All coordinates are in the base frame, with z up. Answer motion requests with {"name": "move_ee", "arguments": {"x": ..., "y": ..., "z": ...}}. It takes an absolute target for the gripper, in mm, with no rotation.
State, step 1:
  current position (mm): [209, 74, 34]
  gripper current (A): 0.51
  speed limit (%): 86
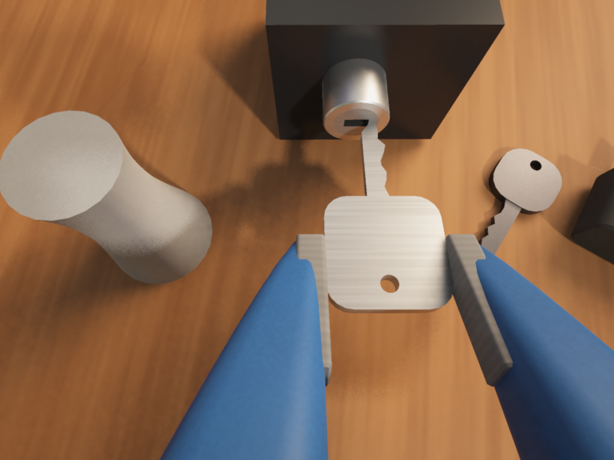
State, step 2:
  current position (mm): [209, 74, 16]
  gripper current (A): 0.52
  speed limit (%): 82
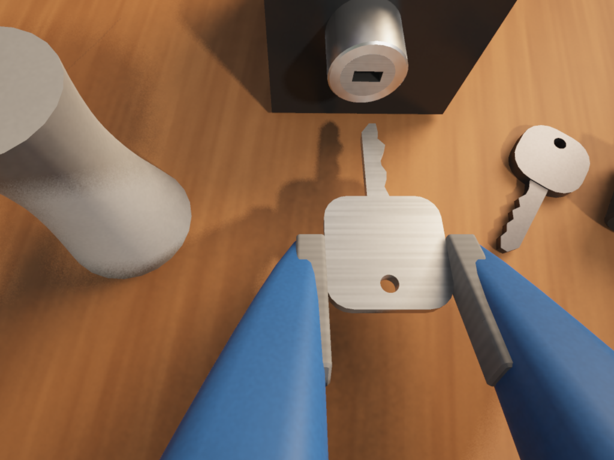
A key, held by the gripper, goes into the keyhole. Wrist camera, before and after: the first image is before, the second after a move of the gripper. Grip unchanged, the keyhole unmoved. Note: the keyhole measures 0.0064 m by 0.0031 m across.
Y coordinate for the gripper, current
74 mm

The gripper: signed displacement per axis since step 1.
[0, 0, -18]
